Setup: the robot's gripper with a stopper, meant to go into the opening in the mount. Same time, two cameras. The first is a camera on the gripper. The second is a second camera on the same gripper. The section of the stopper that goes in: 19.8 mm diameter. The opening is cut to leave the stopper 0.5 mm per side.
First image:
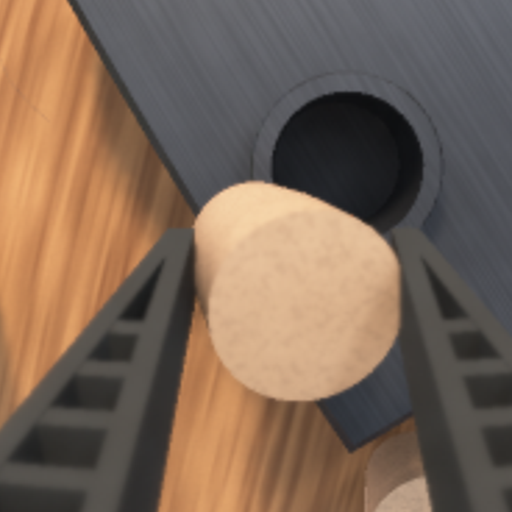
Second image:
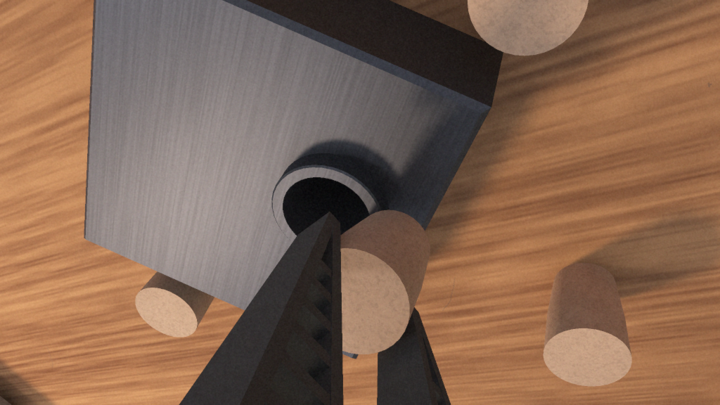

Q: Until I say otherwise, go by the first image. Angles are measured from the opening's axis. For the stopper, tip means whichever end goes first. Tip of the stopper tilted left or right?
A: Left
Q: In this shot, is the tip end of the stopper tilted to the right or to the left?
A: It's tilted to the left.
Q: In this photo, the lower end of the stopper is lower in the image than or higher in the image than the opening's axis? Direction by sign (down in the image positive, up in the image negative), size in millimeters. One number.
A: 10
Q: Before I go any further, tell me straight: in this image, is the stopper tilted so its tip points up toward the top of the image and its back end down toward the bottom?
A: Yes
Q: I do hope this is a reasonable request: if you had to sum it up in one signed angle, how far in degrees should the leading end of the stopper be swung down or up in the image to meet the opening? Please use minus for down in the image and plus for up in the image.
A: -7.9°
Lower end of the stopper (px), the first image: (253, 244)
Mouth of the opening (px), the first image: (347, 167)
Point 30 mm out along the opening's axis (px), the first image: (367, 173)
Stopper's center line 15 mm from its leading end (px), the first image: (280, 275)
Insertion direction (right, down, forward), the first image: [-0.01, 0.12, 0.99]
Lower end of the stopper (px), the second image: (392, 246)
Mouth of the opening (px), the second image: (326, 216)
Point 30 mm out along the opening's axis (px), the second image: (276, 309)
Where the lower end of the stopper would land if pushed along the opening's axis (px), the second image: (394, 239)
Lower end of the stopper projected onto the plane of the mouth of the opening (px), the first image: (254, 242)
